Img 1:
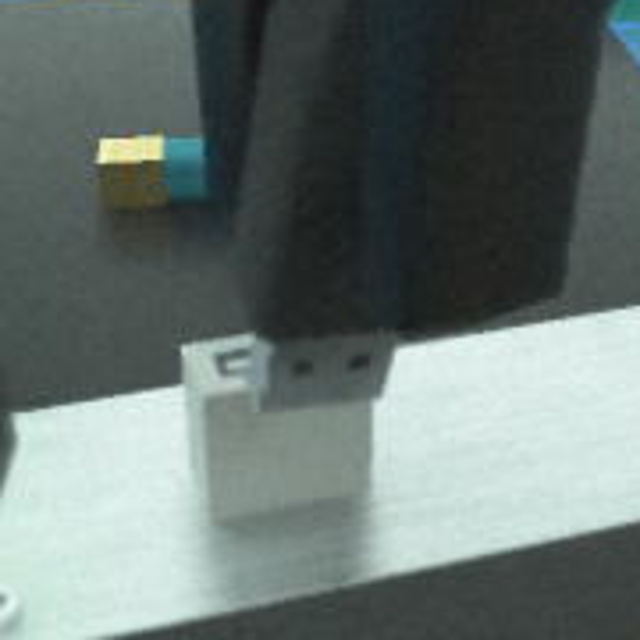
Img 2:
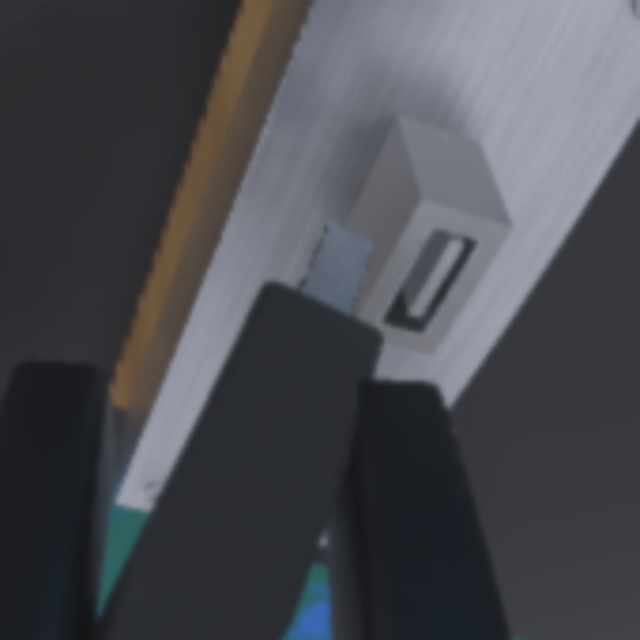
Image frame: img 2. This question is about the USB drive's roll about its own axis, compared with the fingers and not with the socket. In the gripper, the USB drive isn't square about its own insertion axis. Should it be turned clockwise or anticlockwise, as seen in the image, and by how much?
anticlockwise, 14°

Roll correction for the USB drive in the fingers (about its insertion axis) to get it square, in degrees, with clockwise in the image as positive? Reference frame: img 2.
-14°

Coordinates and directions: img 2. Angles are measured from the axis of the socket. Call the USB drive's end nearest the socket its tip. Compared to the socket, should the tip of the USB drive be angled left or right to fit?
Left.

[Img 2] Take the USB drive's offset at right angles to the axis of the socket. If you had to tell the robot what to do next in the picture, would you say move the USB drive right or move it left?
I'd say move it right.

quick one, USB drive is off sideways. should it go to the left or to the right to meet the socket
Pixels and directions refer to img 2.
to the right

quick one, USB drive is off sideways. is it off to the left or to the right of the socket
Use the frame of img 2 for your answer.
to the left

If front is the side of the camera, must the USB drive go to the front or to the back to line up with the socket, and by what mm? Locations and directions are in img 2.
To the back, 5 mm.

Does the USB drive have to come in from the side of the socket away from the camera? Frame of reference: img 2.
No
